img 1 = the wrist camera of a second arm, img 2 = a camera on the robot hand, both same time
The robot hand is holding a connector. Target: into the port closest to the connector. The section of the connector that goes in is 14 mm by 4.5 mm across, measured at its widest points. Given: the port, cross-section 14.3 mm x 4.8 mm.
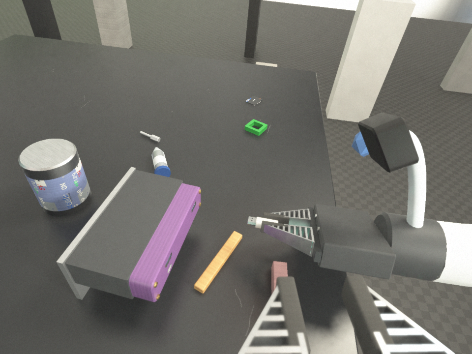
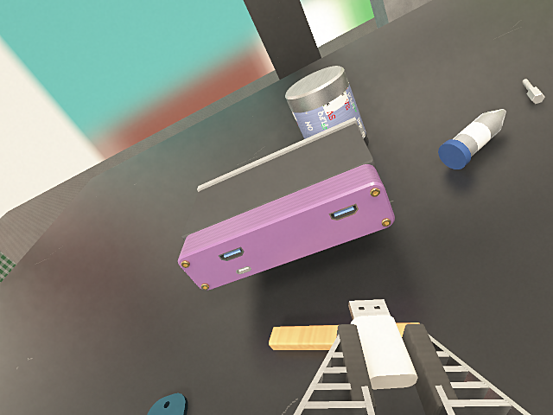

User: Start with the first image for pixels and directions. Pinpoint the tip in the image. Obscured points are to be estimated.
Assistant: (247, 220)
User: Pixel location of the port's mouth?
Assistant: (193, 206)
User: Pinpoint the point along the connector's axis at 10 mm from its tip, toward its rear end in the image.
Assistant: (256, 222)
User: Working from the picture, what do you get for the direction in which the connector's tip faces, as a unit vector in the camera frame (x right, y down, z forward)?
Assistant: [-0.98, -0.17, 0.08]
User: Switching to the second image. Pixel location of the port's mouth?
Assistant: (344, 213)
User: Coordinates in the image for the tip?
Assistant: (365, 303)
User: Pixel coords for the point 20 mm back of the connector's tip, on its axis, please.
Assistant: (380, 347)
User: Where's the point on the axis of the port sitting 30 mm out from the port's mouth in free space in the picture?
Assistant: (353, 248)
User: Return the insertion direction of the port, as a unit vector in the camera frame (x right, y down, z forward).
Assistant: [-0.01, -0.57, 0.82]
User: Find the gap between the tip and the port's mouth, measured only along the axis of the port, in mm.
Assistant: 62.1
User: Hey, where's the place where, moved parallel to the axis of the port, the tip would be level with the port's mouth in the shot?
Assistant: (343, 214)
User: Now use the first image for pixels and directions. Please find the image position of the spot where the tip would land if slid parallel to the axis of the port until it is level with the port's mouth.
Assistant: (193, 207)
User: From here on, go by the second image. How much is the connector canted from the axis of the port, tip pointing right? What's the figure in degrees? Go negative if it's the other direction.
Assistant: -4
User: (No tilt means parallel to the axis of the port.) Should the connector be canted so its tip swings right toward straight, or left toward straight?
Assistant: Right
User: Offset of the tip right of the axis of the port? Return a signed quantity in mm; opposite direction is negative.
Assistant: -0.8
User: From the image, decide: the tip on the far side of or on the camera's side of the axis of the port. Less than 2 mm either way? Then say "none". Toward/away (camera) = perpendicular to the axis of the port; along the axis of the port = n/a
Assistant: none
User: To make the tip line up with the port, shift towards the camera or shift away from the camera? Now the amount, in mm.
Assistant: 0.7 mm towards
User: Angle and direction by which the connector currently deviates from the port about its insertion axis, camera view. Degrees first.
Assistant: 26° clockwise
